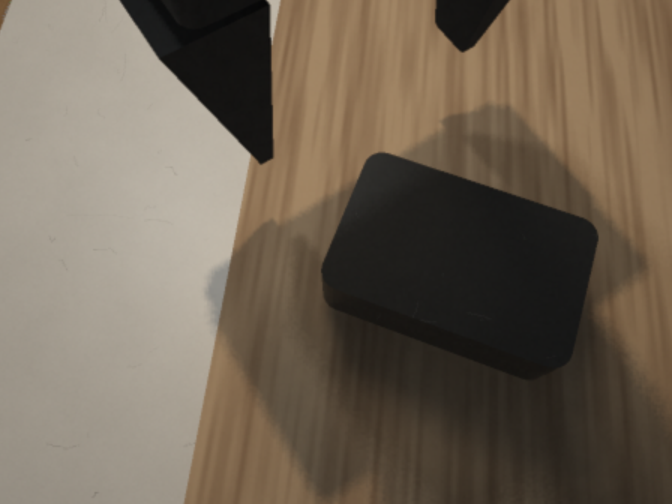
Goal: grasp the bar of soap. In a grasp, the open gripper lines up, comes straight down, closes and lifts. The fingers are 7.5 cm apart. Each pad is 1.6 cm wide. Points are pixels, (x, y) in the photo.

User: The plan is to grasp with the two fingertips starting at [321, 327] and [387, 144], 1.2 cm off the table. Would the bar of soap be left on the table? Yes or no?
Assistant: No
